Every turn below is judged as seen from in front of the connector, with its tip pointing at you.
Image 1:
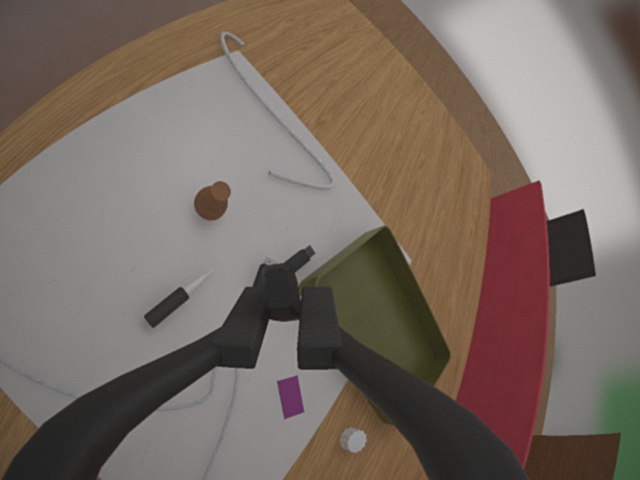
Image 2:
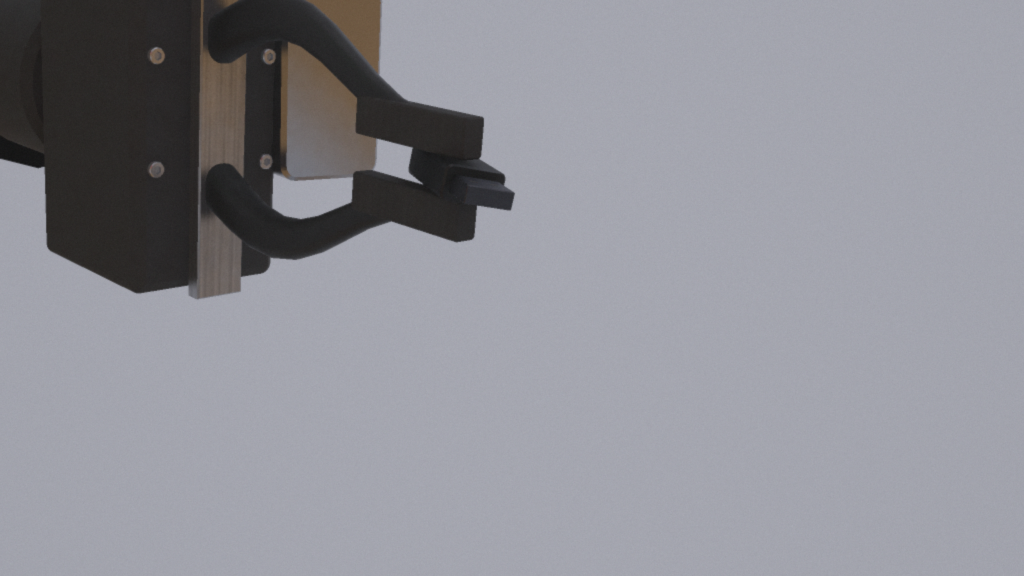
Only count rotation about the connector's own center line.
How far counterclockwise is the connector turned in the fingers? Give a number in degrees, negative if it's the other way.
-8
